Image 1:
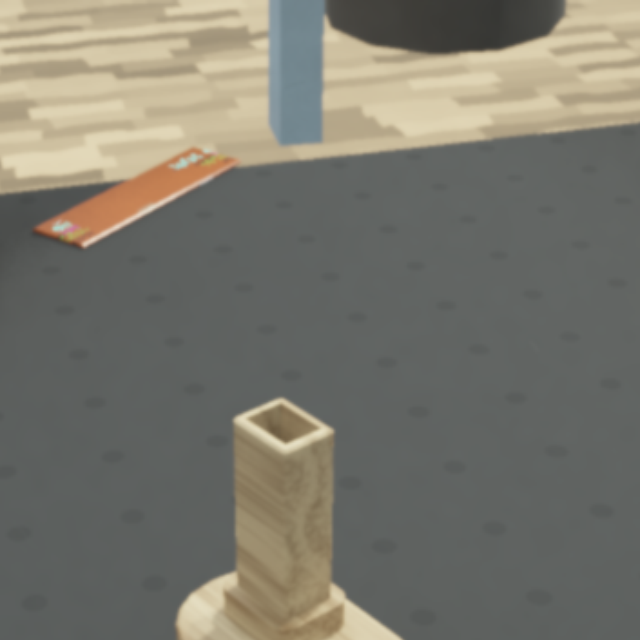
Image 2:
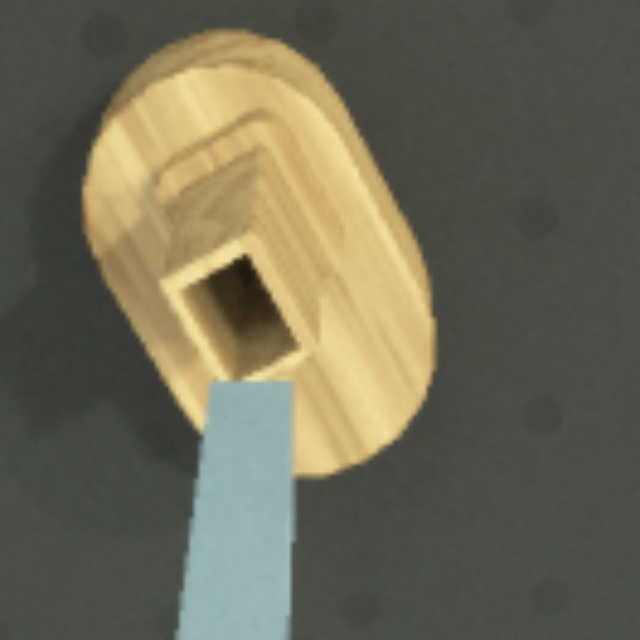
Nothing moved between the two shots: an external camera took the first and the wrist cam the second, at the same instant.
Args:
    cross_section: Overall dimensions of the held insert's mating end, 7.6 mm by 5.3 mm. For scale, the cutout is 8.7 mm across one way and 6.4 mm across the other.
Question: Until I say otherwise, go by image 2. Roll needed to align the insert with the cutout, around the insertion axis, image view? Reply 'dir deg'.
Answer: ccw 29
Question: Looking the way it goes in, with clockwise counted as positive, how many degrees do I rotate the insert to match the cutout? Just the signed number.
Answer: -29
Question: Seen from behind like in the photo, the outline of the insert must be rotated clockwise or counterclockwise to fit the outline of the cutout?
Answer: counterclockwise
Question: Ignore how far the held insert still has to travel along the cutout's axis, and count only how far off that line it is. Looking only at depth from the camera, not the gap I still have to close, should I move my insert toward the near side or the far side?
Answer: Toward the far side.
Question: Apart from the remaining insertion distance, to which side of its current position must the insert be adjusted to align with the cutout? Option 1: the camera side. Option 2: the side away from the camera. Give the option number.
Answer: 2
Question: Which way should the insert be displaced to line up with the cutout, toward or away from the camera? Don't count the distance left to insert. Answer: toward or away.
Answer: away
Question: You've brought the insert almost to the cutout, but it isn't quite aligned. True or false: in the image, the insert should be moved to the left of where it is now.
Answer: True
